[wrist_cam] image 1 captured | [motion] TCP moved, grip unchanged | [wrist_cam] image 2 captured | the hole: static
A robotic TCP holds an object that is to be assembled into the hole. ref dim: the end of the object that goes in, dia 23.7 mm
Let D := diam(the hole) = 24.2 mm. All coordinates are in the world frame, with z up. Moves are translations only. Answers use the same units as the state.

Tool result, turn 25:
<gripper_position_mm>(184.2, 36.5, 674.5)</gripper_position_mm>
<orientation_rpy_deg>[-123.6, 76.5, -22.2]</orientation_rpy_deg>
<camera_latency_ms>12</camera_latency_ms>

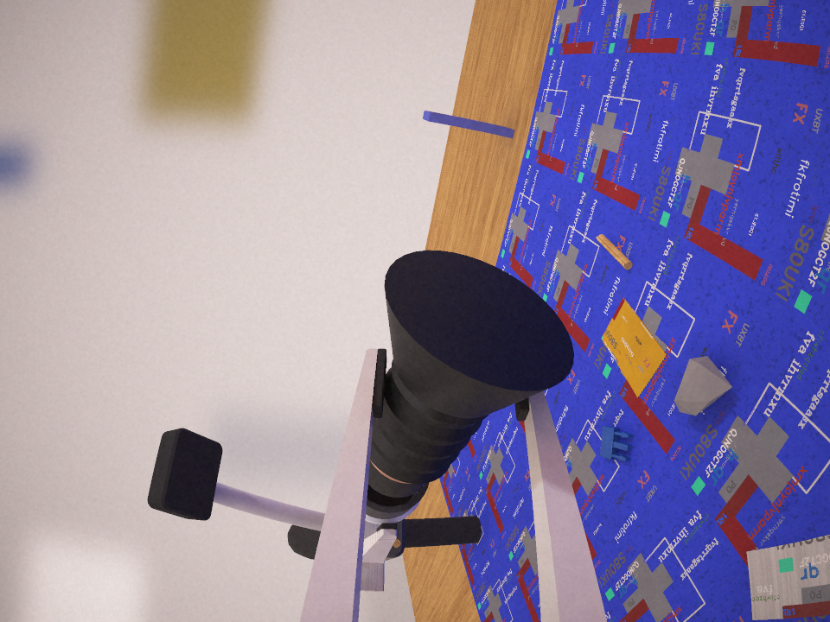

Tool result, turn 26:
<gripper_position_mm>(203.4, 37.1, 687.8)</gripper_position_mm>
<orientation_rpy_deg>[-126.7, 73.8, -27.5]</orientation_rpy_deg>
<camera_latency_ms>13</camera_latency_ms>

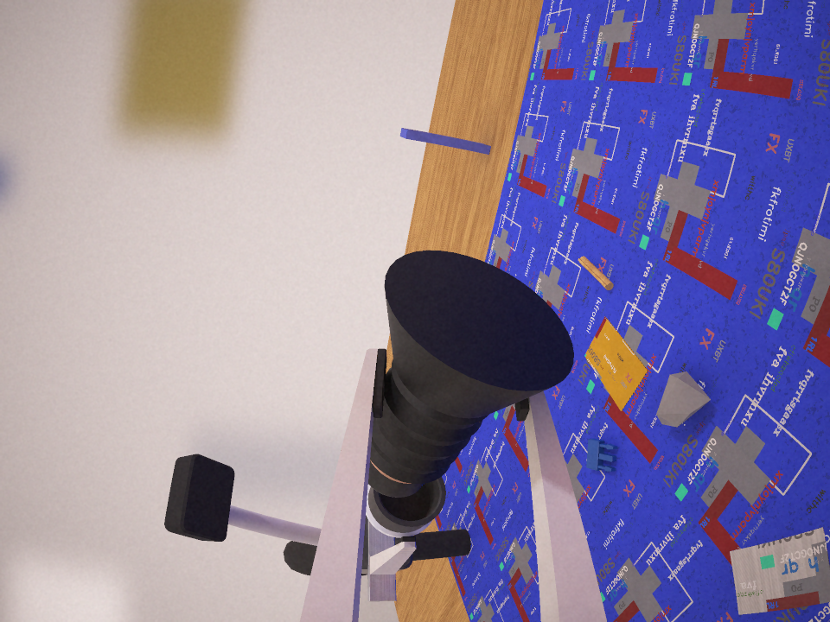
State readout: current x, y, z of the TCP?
(203.4, 37.1, 687.8)
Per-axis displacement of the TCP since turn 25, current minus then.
(19.2, 0.6, 13.3)
